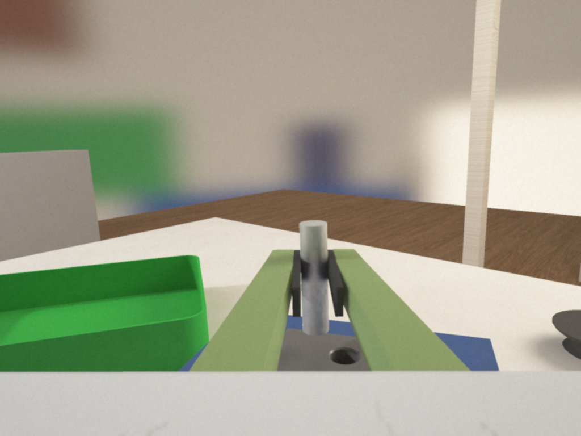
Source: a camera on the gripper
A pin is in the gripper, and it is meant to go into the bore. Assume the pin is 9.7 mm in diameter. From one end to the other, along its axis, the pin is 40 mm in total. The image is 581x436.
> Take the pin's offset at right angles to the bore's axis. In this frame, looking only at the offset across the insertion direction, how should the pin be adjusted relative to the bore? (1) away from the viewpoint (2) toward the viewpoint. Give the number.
2

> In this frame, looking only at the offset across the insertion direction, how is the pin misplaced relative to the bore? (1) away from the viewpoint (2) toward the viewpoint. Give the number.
1

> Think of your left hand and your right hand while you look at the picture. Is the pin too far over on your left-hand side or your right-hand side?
It's too far over on the left-hand side.

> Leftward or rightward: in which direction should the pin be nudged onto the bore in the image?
Rightward
